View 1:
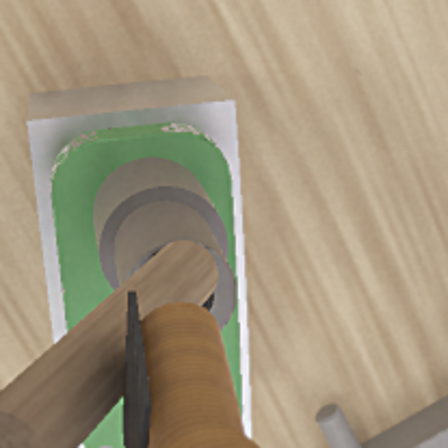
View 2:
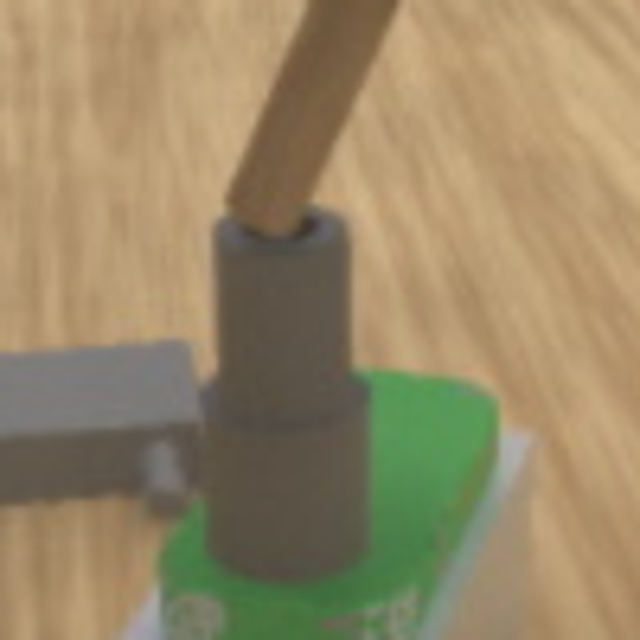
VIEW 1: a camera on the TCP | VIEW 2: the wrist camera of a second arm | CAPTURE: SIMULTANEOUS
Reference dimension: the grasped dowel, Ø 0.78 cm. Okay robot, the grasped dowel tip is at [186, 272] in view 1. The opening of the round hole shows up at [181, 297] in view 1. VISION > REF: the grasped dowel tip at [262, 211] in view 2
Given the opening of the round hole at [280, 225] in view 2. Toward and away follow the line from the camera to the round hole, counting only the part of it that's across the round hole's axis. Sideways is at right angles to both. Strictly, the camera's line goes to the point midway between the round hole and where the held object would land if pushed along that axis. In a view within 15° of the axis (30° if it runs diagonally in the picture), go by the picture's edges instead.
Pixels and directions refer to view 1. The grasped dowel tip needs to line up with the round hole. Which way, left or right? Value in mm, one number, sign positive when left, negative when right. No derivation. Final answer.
1.6
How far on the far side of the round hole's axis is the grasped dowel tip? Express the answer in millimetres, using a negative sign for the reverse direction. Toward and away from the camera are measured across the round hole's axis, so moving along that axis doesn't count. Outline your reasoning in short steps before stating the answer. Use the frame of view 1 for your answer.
View 1: leading end at [186, 272], round hole at [181, 297]
View 2: leading end at [262, 211], round hole at [280, 225]
Let g be the gap along the axis, d the offset away from view 1's camera, and s the offset to the right in view 1
s ≈ 1.6 mm
In view 1 it looks -2.5 mm out along the axis: 0.37 g + 0.93 d - 0.02 s = -2.5
In view 2 it looks 1.5 mm out along the axis: 0.93 g + 0.37 d + 0.02 s = 1.5
Solving: g = 3.1 mm, d = -3.9 mm
Answer: -3.9
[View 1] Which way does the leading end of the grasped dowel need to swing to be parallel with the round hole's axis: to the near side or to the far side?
near side
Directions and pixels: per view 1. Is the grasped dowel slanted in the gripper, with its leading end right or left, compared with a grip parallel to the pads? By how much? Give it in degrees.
24 deg right
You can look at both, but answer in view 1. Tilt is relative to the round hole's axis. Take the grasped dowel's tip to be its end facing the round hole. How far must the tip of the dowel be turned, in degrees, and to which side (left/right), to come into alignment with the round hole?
23 degrees, left
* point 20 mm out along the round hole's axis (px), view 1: [205, 365]
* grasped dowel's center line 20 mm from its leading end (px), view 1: [127, 332]
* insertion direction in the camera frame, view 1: [-0.01, -0.38, 0.92]
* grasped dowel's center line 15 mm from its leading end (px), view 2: [318, 84]
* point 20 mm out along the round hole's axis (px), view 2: [275, 31]
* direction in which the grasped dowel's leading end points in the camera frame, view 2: [-0.36, 0.74, 0.56]
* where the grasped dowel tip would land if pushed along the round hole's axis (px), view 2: [263, 240]
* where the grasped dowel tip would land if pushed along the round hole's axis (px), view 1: [182, 263]
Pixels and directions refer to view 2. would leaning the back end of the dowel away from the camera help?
yes
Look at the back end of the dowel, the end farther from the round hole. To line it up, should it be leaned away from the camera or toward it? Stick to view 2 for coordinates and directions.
Away
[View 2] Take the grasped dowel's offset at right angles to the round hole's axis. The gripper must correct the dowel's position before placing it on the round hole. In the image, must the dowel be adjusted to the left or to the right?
To the right
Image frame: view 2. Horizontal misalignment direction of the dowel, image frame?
left
